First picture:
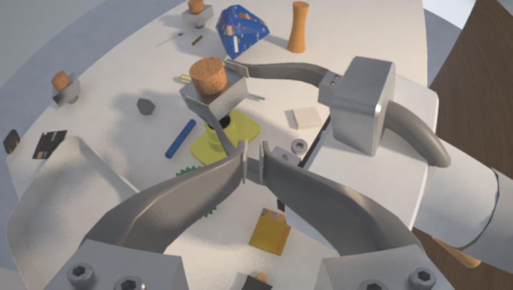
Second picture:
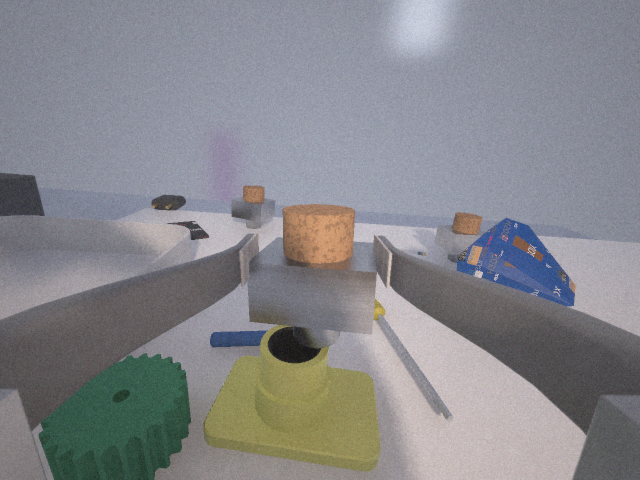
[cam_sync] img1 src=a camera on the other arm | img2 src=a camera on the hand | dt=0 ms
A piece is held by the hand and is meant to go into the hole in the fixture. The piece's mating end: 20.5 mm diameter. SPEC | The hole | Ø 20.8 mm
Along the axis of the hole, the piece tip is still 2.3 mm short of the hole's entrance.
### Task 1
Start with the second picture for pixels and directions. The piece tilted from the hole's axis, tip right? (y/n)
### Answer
Yes
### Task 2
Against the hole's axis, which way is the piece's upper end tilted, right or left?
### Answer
Left
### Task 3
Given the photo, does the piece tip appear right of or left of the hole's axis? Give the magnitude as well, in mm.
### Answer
Right, 8.9 mm
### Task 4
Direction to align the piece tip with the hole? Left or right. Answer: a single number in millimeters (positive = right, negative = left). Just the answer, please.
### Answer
-8.9
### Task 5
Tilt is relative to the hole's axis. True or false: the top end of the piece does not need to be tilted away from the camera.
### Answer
True
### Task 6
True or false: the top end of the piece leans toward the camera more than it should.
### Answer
False
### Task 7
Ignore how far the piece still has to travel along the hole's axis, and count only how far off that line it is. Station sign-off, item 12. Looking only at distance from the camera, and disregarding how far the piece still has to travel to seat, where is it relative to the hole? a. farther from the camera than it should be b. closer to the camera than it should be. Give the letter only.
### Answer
a
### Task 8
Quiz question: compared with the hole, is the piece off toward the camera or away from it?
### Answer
Away from it
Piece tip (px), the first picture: (221, 111)
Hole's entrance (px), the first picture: (218, 120)
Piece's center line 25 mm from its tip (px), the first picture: (214, 93)
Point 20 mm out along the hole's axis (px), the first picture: (215, 106)
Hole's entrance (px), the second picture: (294, 343)
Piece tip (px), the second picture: (316, 334)
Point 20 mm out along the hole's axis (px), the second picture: (297, 302)
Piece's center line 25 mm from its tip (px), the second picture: (317, 281)
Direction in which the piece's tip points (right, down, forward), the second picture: [-0.02, 0.97, 0.26]
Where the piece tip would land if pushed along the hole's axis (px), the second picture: (316, 338)
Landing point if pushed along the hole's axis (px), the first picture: (221, 112)
